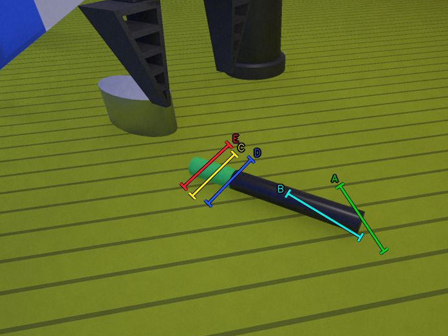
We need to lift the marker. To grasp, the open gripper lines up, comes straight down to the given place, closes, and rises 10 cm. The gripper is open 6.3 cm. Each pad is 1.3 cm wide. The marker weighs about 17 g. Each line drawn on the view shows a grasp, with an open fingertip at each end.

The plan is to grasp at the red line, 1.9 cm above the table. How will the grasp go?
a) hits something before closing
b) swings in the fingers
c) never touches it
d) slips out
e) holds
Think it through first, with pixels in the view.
Open fingertips: (183, 186) and (229, 144)
Way in: clear.
Between the pads: nothing. They close 0.3 cm short of it.
Answer: c
